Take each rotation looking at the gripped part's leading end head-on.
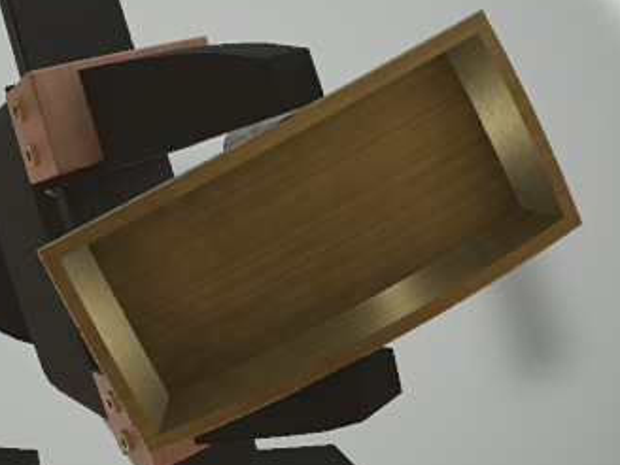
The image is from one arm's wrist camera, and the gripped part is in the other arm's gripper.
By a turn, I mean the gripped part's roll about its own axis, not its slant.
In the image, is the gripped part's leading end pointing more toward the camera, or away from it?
Toward
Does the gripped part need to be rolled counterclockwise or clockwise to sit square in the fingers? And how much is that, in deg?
Clockwise, 11°
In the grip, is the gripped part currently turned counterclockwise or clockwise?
Counterclockwise
